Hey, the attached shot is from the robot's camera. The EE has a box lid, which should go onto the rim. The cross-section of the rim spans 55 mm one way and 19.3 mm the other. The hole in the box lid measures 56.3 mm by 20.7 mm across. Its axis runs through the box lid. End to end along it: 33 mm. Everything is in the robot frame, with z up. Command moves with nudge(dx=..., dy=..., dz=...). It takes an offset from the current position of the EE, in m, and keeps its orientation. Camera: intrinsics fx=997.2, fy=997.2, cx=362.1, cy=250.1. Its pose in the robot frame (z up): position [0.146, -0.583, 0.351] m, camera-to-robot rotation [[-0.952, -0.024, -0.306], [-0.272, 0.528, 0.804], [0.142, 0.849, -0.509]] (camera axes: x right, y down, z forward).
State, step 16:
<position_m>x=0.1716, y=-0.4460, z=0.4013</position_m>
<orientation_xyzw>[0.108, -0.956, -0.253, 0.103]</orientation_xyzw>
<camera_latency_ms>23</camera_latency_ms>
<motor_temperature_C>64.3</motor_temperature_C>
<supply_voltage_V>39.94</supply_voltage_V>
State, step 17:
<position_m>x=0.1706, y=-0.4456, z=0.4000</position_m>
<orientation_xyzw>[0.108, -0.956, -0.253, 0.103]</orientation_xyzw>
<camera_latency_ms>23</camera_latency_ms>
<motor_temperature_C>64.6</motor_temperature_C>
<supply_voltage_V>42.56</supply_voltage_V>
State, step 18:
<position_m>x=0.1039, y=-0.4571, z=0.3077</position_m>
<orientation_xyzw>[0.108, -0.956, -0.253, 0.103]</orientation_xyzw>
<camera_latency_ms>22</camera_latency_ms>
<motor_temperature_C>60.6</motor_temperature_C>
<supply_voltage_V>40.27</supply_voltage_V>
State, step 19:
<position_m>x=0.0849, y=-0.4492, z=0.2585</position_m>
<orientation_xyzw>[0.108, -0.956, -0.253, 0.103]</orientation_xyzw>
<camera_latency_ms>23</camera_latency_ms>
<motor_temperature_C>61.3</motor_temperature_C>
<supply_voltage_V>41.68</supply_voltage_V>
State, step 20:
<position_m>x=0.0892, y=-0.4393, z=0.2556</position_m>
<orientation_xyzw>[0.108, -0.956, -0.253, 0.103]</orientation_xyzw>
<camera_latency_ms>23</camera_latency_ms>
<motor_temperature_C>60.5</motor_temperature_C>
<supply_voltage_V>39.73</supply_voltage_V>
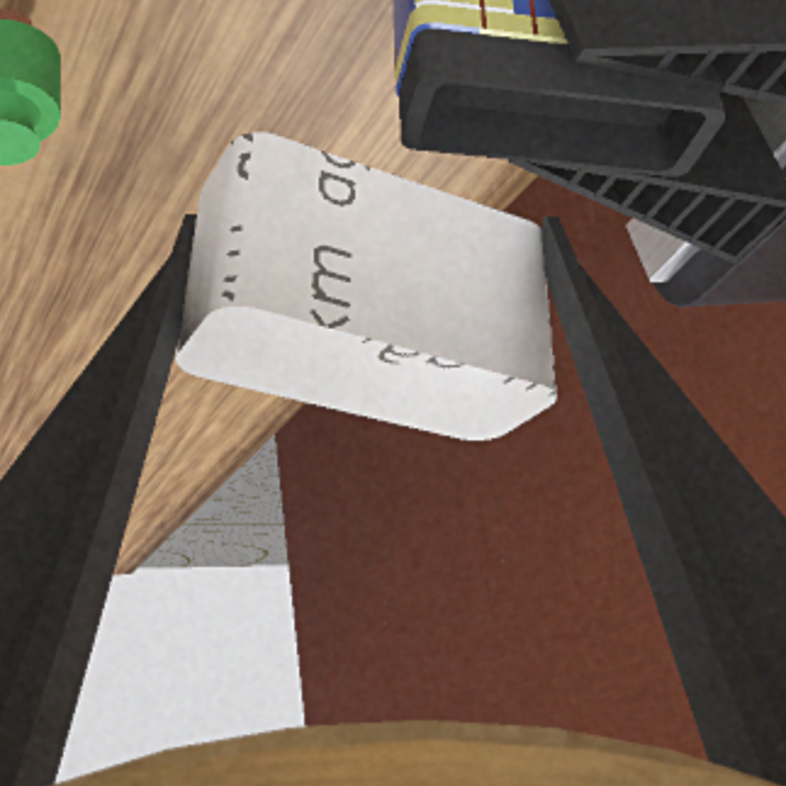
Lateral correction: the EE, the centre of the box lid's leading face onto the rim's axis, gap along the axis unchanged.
nudge(dx=-0.0279, dy=-0.0205, dz=0.0042)
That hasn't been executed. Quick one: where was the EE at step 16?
x=0.1716, y=-0.4460, z=0.4013
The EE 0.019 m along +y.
nudge(dx=0.0000, dy=0.0190, dz=0.0000)
